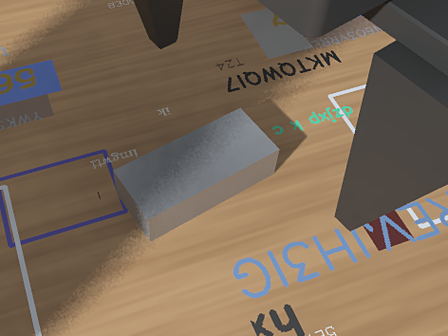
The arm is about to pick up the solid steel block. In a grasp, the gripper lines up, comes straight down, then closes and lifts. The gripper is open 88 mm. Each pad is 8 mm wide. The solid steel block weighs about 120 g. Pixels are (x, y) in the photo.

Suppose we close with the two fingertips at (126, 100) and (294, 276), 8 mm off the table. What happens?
It's held firmly, and lifts cleanly.
